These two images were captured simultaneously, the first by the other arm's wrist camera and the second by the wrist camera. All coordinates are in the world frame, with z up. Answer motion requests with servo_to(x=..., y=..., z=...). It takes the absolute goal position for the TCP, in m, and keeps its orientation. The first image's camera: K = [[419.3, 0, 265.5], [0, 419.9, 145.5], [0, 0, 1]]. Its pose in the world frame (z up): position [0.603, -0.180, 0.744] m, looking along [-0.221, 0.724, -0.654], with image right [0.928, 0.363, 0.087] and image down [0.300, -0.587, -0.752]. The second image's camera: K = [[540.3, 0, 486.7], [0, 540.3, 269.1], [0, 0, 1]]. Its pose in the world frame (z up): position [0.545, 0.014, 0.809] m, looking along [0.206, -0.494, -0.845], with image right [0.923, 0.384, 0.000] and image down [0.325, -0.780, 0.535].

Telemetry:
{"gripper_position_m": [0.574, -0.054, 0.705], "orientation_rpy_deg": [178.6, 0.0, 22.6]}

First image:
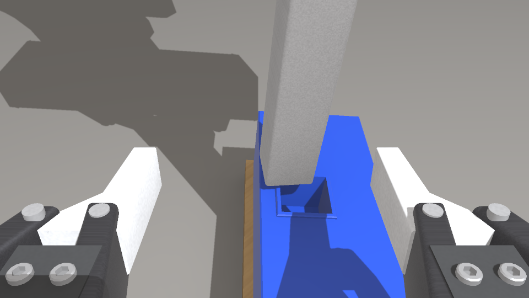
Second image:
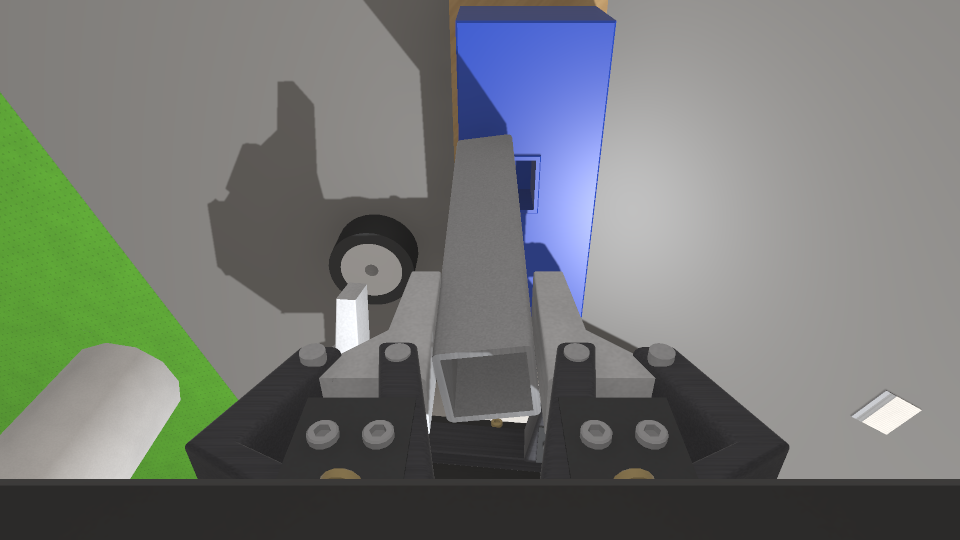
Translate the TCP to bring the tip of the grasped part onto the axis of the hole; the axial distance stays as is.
servo_to(x=0.586, y=-0.061, z=0.705)
